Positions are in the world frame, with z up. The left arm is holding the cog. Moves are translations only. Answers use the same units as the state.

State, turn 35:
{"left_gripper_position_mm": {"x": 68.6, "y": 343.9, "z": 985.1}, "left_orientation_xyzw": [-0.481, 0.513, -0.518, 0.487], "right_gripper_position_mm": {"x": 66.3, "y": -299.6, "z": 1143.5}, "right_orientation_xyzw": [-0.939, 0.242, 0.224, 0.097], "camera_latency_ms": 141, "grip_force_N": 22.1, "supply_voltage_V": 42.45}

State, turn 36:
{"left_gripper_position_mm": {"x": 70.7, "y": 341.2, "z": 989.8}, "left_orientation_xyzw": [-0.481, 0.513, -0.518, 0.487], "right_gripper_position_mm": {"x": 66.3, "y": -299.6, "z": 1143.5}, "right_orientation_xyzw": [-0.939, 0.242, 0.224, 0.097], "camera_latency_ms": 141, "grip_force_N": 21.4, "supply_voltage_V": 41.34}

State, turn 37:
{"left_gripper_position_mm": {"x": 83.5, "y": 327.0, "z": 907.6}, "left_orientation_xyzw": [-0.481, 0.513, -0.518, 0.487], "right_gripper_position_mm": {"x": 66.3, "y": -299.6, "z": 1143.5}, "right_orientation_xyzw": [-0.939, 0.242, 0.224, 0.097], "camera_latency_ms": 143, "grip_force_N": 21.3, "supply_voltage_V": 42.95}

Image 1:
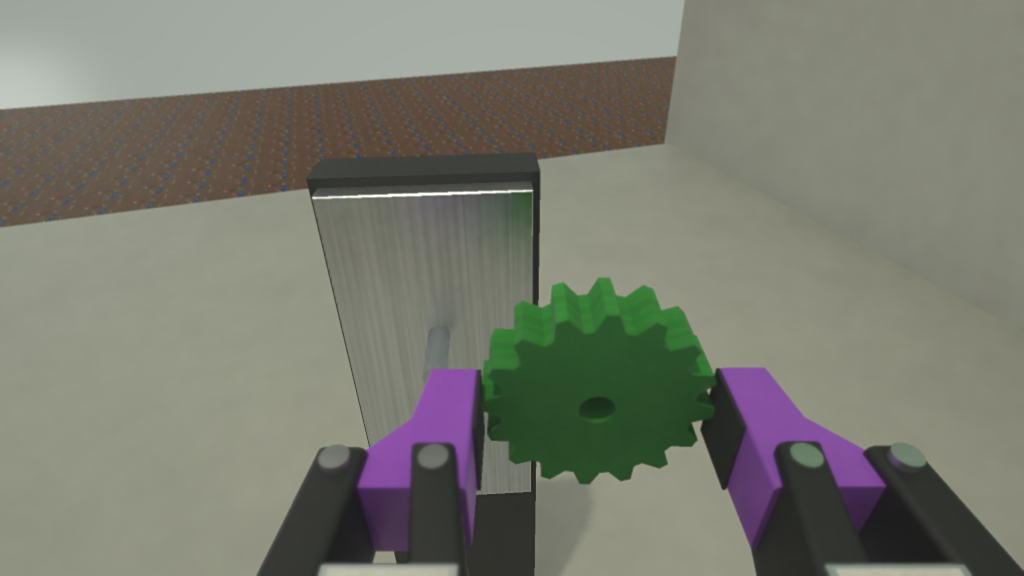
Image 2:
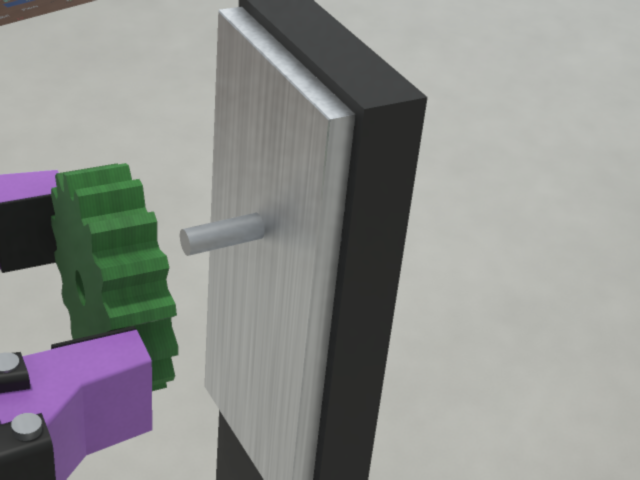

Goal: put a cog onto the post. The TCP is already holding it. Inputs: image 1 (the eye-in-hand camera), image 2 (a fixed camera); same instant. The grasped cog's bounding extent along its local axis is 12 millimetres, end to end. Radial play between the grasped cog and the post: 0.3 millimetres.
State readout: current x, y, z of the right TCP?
{"x": 66.3, "y": -299.6, "z": 1143.5}

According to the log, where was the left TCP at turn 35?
{"x": 68.6, "y": 343.9, "z": 985.1}
